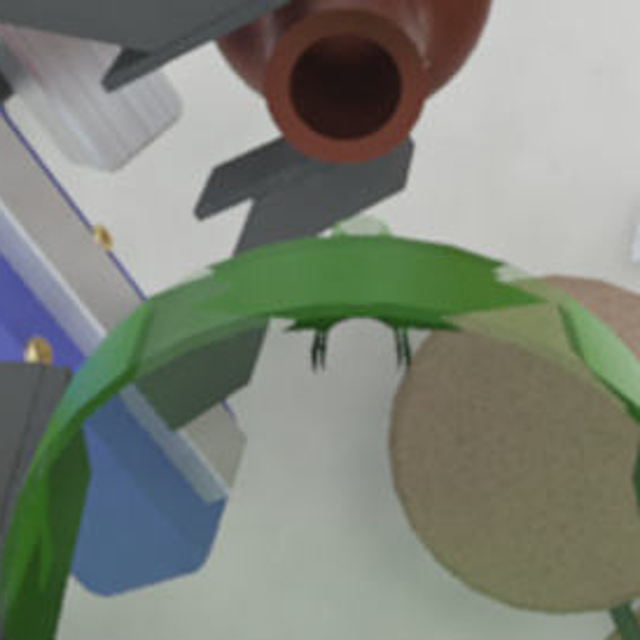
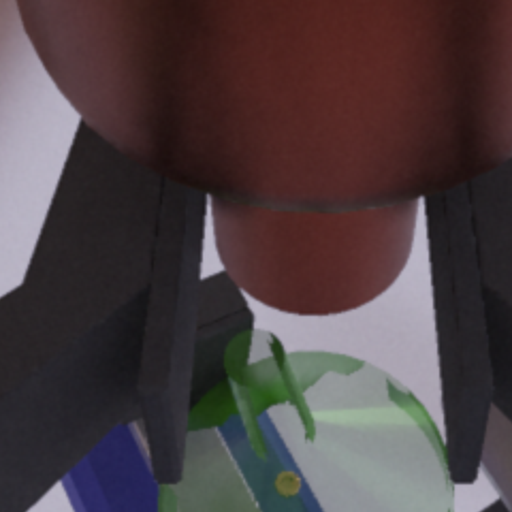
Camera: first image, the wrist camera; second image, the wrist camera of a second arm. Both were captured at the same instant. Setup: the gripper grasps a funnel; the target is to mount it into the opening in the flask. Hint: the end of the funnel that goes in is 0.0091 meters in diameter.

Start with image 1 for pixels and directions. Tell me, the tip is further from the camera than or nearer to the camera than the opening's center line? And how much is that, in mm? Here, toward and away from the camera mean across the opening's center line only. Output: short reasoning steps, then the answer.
Image 1: tip at (361, 245), opening at (345, 88)
Image 2: tip at (254, 357), opening at (313, 225)
Let g be the gap along the axis, d the offset away from image 1's camera, and s the offset to the right in image 1
s ≈ 1.8 mm
In image 1 it looks 16.5 mm out along the axis: 0.39 g + 0.92 d - 0.01 s = 16.5
In image 2 it looks -6.7 mm across the axis (right is positive): -0.86 d - 0.5 s = -6.7
Solving: g = 26.4 mm, d = 6.7 mm
Final answer: further, 6.7 mm

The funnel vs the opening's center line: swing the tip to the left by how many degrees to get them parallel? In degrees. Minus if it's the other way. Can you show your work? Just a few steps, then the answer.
Tip at (361, 245)
50 mm back along its center line: (360, 511)
If it were straight, that would be at (366, 578)
The difference has a component of 6.4 px to the left
At about 13.49 px/mm, that's 6.4 / 13.49 = 0.5 mm
Its back end leans asin(0.5 / 50) = 1° that way, so its tip points to the right
Final answer: 1

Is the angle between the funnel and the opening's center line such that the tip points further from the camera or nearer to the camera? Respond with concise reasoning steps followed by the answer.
Tip at (361, 245)
50 mm back along its center line: (360, 511)
If it were straight, that would be at (366, 578)
The difference has a component of 62.4 px nearer to the camera
At about 9.99 px/mm, that's 62.4 / 9.99 = 6.2 mm
Its back end leans asin(6.2 / 50) = 7° that way, so its tip points further from the camera
Final answer: further

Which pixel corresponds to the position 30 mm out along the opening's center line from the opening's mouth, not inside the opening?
(344, 205)

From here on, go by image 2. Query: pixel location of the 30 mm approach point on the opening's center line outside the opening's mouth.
(311, 357)

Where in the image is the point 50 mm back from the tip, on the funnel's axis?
(302, 485)

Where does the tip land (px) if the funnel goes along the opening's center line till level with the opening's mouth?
(246, 239)

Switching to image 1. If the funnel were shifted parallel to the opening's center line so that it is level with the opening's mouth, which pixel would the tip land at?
(360, 139)
